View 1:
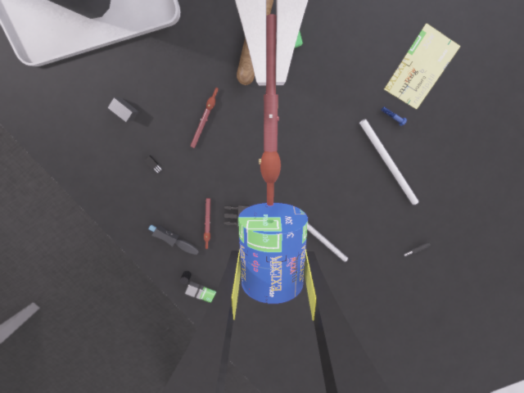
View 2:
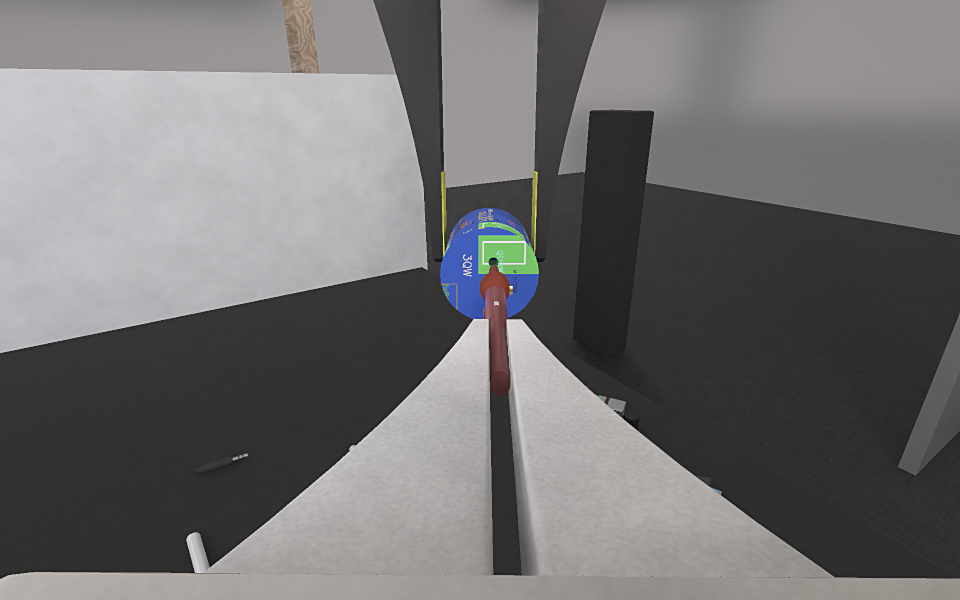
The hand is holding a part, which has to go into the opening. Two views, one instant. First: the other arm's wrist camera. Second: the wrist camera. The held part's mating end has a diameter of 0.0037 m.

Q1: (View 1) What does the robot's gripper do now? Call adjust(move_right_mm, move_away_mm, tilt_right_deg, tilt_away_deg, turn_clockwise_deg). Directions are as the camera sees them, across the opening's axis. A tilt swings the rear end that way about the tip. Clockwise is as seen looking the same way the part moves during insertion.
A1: adjust(0.0, 0.0, 0, 0, 0)
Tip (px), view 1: [270, 204]
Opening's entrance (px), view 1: [270, 221]
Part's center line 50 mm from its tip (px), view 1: [270, 109]
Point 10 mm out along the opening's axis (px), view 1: [270, 205]
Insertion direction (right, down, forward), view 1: [0.01, 0.92, 0.38]
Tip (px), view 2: [493, 269]
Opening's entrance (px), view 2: [493, 262]
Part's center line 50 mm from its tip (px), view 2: [496, 318]
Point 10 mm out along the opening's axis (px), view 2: [493, 269]
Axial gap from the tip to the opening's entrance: 10.4 mm
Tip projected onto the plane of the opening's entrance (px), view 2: [493, 262]
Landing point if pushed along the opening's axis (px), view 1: [270, 221]

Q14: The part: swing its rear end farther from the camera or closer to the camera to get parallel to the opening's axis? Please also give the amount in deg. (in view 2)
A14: 0.0°
